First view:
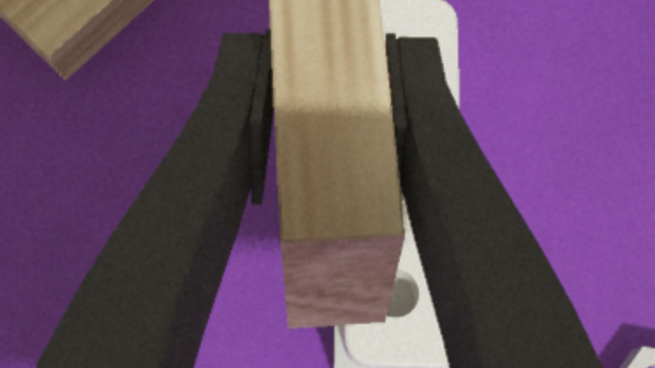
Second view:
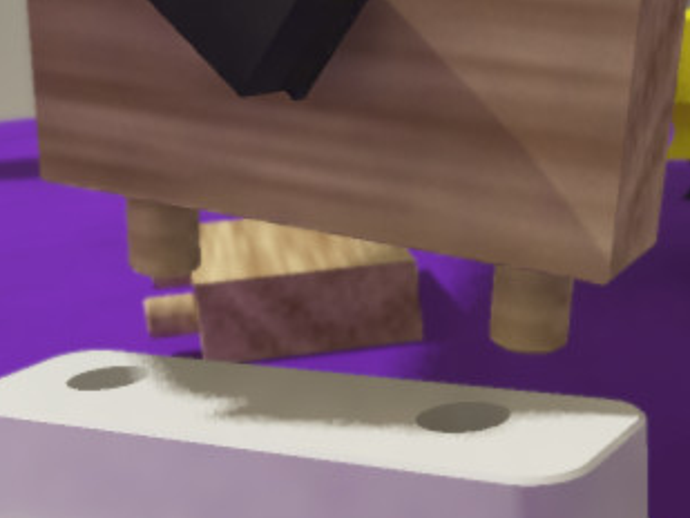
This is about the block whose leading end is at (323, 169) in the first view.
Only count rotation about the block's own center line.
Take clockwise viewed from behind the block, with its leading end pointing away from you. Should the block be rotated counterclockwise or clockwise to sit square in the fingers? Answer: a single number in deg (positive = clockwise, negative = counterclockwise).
+5
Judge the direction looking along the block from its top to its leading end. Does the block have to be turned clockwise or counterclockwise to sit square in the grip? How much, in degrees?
Clockwise, 5 deg
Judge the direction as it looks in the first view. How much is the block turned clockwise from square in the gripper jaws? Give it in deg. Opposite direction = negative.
-5
